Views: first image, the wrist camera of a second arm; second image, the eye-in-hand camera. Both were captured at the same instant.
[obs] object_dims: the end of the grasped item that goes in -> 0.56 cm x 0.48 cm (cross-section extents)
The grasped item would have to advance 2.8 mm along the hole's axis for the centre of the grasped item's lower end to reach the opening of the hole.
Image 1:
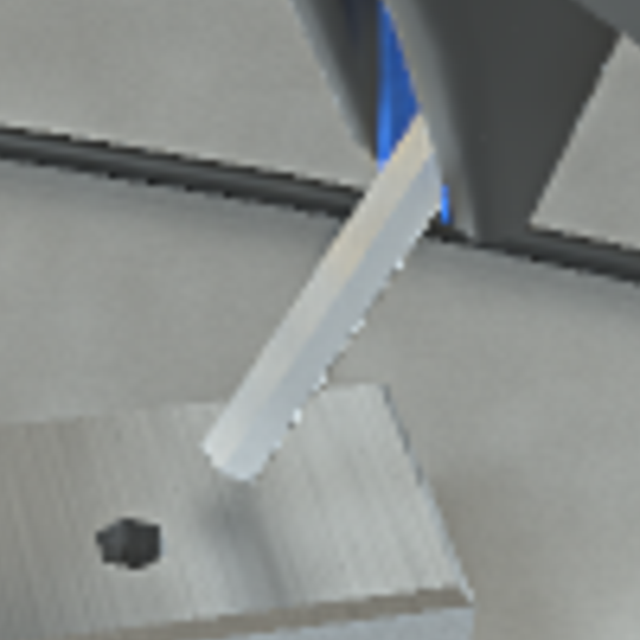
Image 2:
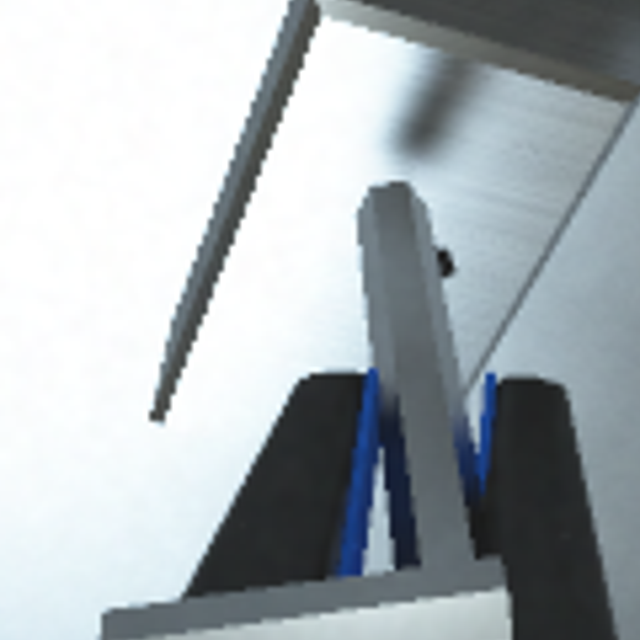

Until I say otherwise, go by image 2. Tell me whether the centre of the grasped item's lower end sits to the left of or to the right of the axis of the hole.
Left
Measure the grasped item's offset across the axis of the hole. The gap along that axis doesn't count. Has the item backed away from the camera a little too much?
No
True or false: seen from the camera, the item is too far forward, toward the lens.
True
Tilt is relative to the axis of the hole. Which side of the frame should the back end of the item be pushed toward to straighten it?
Left
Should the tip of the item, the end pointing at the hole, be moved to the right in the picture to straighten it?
Yes
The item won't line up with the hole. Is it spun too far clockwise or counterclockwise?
It's spun 22° too far counterclockwise.
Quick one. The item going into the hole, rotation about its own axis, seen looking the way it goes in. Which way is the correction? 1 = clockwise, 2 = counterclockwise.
1
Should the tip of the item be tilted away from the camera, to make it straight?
No
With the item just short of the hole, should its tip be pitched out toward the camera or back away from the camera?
Out toward the camera
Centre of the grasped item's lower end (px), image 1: (230, 460)
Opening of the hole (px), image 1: (132, 543)
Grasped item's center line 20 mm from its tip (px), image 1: (356, 271)
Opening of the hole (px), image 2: (421, 264)
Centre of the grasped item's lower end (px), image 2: (391, 208)
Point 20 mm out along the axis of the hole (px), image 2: (400, 471)
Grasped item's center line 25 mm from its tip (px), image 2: (416, 373)
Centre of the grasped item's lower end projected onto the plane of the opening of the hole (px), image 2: (394, 182)
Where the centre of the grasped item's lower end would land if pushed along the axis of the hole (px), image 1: (228, 485)
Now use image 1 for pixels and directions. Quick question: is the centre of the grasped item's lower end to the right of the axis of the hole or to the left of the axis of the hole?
Right
